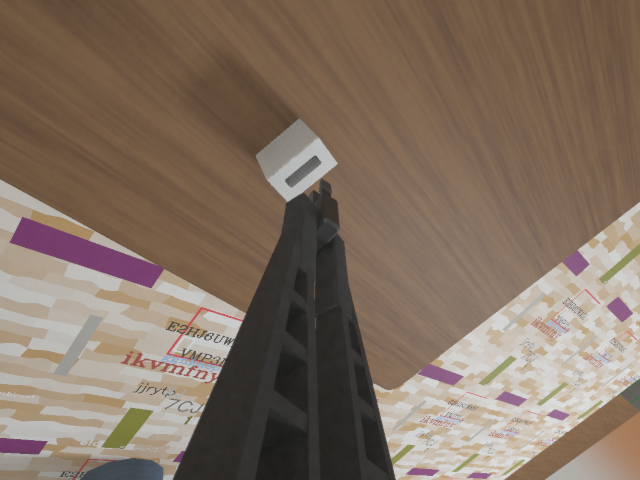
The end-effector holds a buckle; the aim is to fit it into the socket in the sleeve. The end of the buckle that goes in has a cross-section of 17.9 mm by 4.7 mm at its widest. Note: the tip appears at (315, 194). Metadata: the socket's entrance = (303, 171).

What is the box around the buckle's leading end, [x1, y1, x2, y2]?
[300, 178, 330, 210]
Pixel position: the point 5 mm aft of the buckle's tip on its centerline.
(315, 200)
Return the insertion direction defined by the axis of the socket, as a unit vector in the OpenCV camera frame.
[-0.29, -0.52, 0.80]
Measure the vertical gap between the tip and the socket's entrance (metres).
0.017 m
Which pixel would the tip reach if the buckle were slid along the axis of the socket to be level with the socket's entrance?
(304, 179)
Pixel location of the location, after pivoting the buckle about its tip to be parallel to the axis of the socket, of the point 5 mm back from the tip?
(318, 199)
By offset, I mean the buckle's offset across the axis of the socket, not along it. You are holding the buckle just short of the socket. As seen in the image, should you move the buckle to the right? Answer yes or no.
No
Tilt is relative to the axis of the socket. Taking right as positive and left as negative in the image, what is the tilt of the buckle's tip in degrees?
18°
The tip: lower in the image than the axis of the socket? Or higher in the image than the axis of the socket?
lower
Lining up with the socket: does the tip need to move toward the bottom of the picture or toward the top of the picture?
up
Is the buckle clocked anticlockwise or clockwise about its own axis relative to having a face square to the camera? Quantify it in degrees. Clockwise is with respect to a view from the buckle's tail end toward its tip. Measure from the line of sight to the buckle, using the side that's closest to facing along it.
clockwise, 35°
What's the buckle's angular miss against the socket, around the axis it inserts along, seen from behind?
19 degrees counterclockwise
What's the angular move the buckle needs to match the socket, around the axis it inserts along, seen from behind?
19 degrees clockwise
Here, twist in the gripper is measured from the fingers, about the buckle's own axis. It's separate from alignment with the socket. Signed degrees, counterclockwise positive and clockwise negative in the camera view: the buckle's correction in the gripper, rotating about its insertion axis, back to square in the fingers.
-19°
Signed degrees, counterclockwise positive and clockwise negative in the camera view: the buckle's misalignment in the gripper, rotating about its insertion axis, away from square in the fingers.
19°
